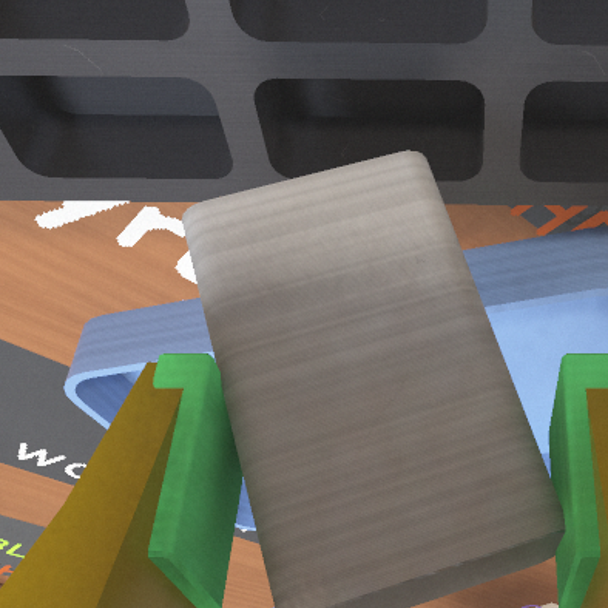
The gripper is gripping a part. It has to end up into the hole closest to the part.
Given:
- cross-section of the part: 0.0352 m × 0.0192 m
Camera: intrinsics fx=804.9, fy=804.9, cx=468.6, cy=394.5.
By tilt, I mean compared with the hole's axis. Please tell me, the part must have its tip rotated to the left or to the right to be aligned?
To the right.

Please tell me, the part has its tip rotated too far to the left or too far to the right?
Too far to the left.

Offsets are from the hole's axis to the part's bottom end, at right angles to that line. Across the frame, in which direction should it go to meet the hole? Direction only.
right

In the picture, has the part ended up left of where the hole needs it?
Yes

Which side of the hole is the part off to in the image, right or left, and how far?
Left, 7.5 mm

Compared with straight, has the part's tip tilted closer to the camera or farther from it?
Closer to the camera.

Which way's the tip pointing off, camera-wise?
Toward the camera.

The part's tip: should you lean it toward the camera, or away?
away

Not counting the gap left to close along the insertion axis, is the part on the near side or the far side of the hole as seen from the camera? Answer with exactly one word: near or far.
near

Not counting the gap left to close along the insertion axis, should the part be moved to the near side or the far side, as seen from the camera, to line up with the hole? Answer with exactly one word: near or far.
far

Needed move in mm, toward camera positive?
-0.8 mm
